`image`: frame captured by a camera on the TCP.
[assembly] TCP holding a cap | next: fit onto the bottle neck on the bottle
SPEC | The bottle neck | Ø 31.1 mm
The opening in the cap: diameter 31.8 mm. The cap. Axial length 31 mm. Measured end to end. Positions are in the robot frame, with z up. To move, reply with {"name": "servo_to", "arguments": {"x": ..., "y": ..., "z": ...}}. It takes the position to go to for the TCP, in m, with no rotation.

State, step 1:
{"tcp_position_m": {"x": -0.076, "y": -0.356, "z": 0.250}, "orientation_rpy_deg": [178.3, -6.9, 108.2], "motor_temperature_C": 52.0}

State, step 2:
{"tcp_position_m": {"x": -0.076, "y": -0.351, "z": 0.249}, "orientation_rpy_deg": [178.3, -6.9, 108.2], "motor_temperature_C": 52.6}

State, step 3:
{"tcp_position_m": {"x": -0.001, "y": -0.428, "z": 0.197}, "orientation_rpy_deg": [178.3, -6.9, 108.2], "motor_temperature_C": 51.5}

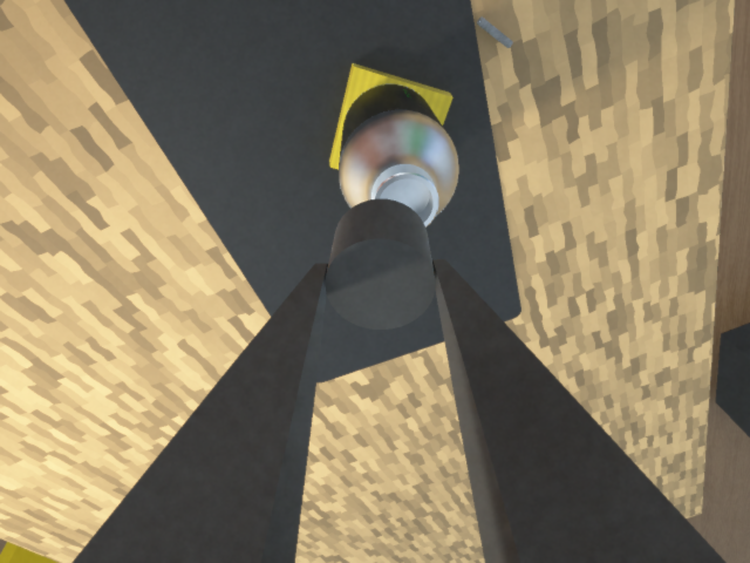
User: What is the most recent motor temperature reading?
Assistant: 51.5 C
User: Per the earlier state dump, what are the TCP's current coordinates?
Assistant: {"x": -0.001, "y": -0.428, "z": 0.197}
